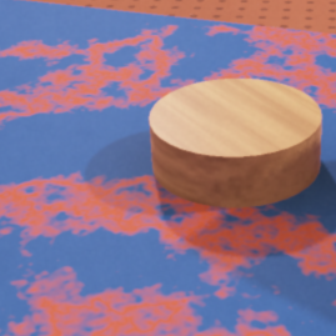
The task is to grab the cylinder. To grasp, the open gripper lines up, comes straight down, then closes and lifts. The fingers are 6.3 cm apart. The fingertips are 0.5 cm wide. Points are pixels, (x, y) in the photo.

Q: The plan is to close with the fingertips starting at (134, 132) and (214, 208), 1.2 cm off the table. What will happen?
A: A finger catches its edge, and pushes it aside.
